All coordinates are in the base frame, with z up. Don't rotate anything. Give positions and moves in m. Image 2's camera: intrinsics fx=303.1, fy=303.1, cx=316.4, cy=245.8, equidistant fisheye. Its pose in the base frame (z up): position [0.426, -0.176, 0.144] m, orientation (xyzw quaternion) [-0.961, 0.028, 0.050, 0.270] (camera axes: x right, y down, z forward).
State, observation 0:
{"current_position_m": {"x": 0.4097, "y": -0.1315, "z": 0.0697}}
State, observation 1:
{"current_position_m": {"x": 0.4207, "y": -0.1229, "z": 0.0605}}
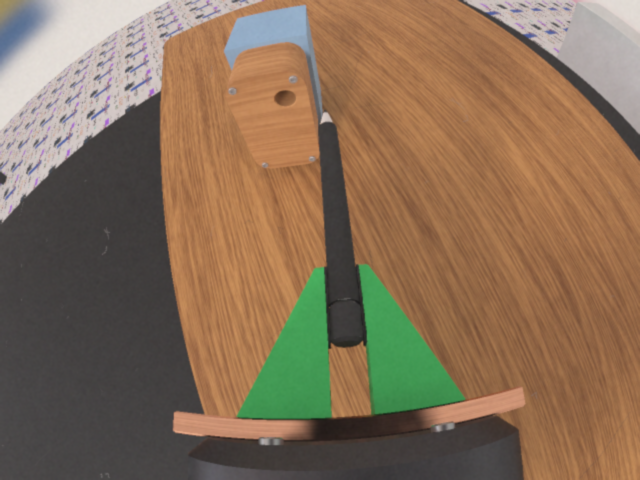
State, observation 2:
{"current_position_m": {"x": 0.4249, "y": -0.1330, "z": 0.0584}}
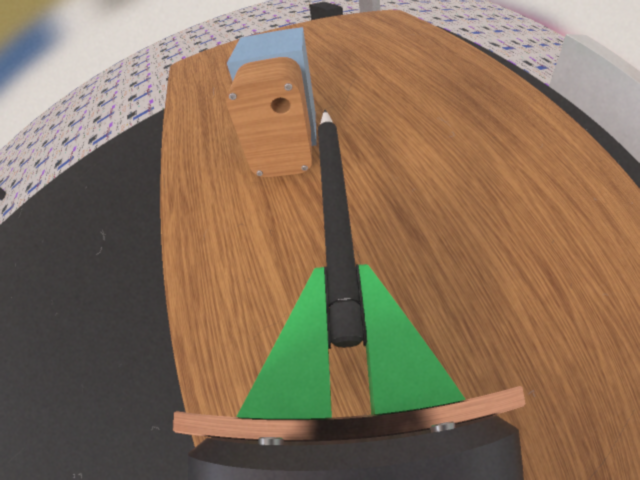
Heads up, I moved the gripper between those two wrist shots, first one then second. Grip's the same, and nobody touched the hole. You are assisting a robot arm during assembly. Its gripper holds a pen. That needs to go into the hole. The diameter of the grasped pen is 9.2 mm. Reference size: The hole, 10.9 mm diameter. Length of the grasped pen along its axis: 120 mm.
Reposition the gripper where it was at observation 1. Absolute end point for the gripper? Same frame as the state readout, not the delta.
{"x": 0.4207, "y": -0.1229, "z": 0.0605}
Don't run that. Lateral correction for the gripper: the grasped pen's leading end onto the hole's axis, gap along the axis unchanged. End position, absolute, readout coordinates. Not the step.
{"x": 0.4004, "y": -0.1330, "z": 0.0582}
